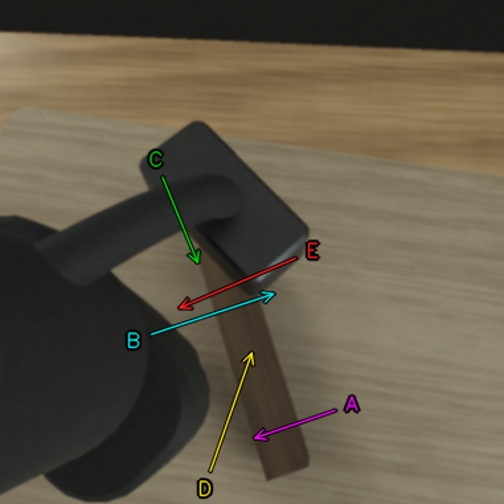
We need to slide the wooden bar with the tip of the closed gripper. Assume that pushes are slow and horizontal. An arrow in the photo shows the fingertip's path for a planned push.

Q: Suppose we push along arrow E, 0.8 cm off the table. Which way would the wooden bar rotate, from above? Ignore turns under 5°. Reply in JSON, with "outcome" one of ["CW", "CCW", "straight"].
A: {"outcome": "CCW"}
